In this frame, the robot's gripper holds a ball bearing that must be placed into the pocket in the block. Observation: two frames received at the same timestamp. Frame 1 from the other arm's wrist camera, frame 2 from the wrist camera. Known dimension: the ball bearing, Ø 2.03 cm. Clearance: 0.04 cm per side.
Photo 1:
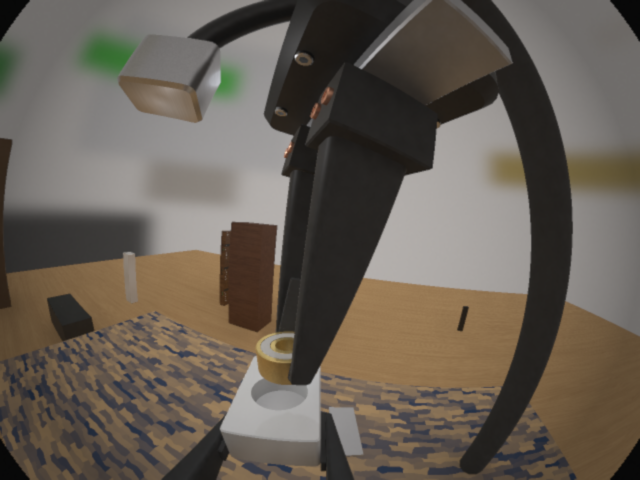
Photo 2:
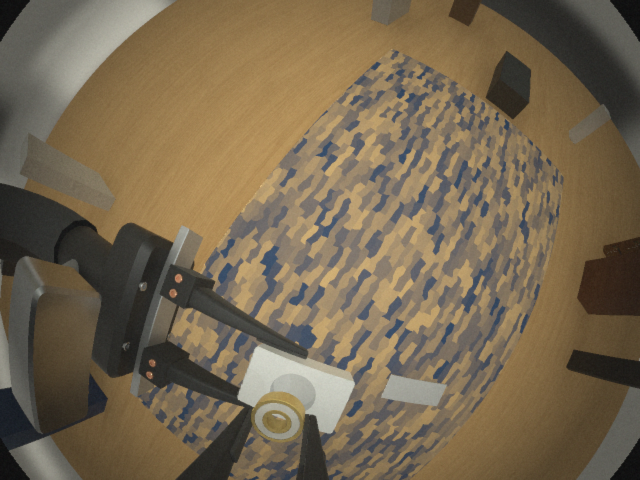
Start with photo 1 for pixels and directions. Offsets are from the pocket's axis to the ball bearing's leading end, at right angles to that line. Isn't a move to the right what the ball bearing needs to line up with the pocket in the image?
No

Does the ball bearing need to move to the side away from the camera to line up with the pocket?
Yes
